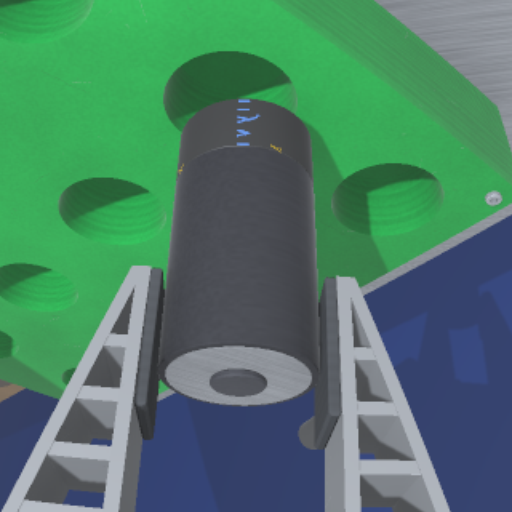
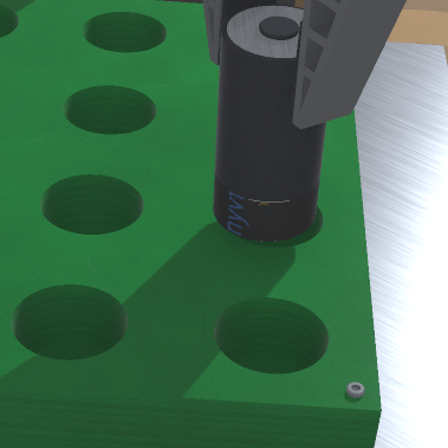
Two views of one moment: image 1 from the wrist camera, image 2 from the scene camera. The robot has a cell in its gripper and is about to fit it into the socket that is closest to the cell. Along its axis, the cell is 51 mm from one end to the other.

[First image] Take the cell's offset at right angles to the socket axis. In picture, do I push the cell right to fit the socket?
No
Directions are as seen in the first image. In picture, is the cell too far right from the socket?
Yes
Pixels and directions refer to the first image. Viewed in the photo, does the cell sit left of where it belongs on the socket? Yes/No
No
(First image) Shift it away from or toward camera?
Toward
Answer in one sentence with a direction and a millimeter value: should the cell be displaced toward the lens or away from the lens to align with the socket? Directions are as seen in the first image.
It should be displaced 5.6 mm toward the lens.
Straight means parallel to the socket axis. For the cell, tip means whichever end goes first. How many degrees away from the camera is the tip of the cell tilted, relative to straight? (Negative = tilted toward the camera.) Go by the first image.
-2°
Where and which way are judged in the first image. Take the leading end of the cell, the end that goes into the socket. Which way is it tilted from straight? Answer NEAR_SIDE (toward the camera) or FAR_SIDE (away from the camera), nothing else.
NEAR_SIDE
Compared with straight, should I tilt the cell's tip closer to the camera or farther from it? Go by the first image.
Farther from the camera.
